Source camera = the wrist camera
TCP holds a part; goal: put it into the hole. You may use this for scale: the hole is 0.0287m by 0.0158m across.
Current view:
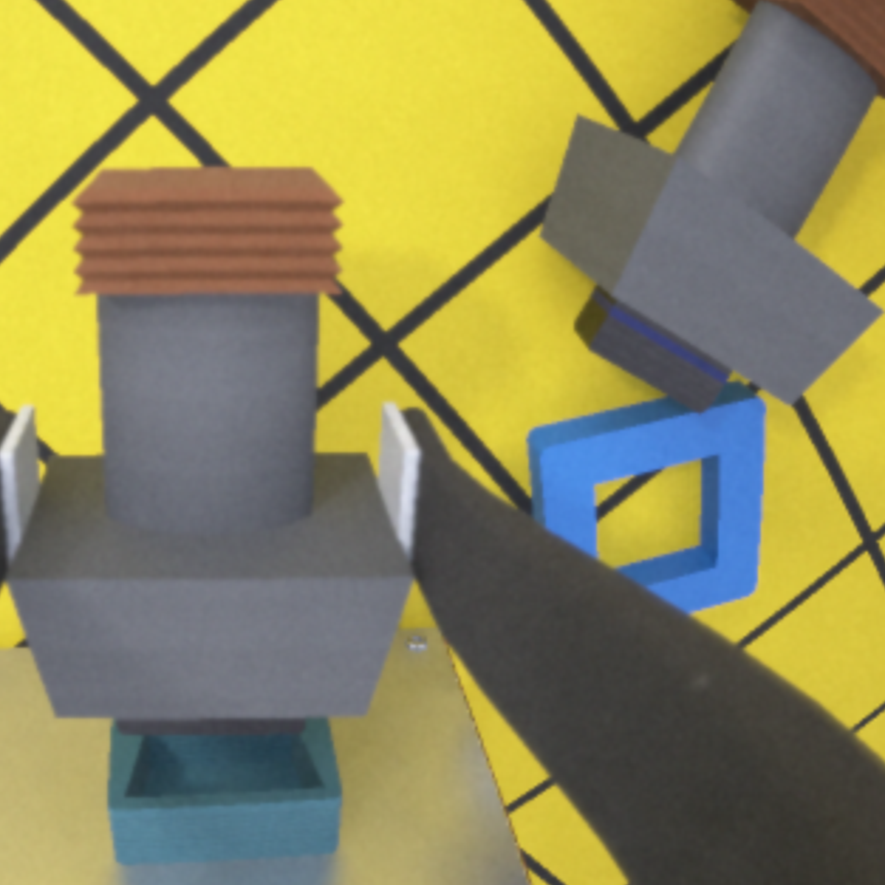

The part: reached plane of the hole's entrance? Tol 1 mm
no
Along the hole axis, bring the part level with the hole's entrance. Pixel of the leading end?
(213, 772)
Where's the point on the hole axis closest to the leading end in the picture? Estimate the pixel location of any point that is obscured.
(219, 692)
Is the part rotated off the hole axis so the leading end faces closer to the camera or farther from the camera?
closer
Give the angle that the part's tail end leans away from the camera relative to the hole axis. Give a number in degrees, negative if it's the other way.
4.8
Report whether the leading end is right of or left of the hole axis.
left
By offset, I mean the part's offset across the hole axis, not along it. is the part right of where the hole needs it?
no
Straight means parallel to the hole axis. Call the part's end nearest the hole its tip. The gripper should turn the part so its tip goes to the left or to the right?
So the tip goes to the right.
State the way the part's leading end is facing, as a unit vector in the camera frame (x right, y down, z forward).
[0.00, 0.91, 0.42]
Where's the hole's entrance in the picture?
(222, 755)
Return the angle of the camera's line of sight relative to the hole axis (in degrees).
46.3
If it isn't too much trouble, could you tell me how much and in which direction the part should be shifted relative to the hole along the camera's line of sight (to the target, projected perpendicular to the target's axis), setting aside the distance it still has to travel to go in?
3.4 mm away from the camera
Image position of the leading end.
(210, 708)
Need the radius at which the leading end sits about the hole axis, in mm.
3.7
